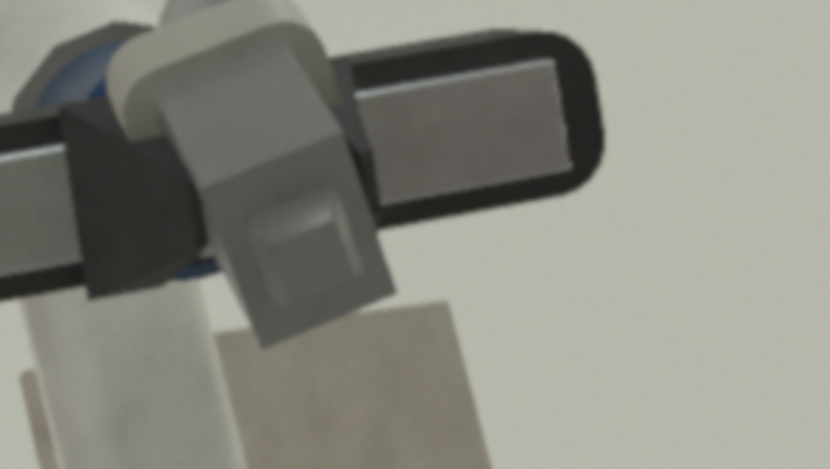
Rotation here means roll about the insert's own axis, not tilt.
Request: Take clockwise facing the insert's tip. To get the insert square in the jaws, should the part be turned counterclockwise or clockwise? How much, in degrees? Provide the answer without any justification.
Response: clockwise, 14°
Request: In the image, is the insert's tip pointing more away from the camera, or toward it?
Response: toward
